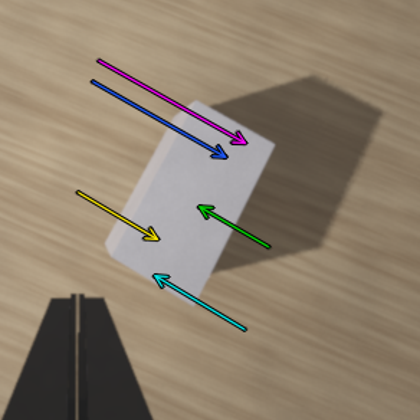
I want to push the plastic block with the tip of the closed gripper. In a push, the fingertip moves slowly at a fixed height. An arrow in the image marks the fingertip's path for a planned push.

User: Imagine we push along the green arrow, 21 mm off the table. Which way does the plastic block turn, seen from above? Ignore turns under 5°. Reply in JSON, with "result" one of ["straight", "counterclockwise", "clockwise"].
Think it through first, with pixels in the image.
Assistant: The push goes from (268, 247) to (199, 206).
In the image, it goes mostly left.
The center of mass is at (182, 198).
The push's line passes through the center of mass.
Pushing left, through the center of mass, slides it with almost no turn.
Answer: {"result": "straight"}
